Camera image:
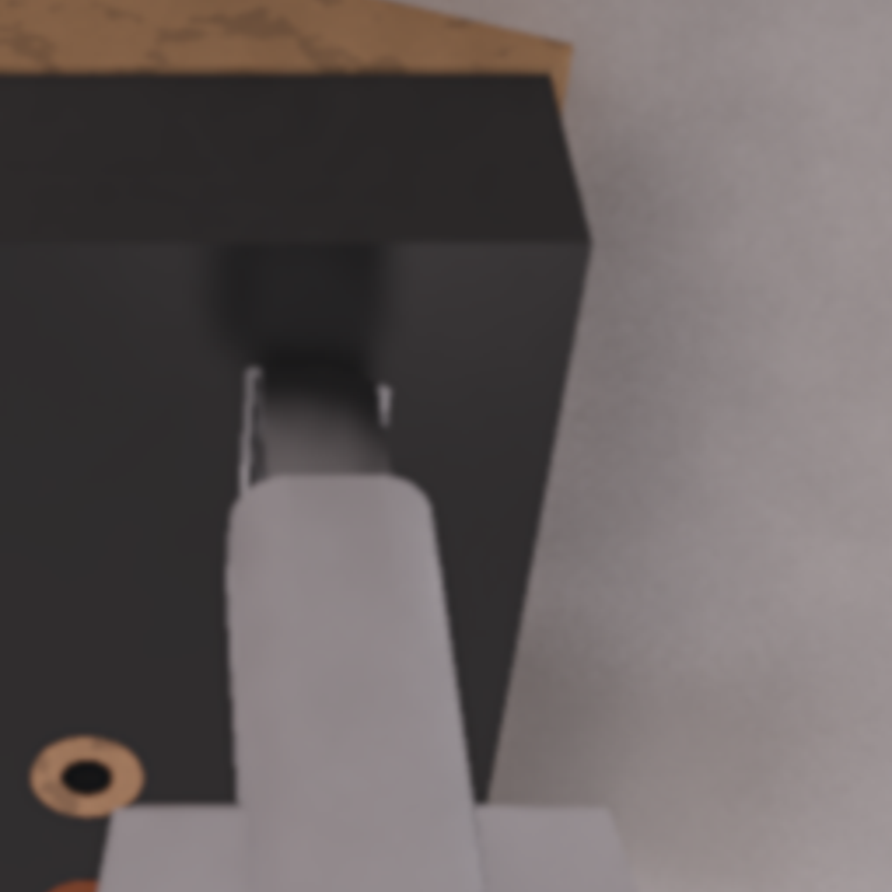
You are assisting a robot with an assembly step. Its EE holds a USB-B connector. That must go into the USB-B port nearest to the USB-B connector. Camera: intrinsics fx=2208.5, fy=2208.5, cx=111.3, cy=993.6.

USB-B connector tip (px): (314, 418)
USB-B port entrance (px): (314, 433)
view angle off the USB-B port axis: 37°
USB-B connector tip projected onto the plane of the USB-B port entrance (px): (314, 410)
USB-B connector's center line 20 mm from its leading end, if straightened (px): (335, 635)
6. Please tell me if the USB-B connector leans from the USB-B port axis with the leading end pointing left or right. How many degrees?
0°
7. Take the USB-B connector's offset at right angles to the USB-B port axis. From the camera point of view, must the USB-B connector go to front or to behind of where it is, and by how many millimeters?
To behind, 1.8 mm
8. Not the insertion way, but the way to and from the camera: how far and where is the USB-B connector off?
1.8 mm too close to the camera
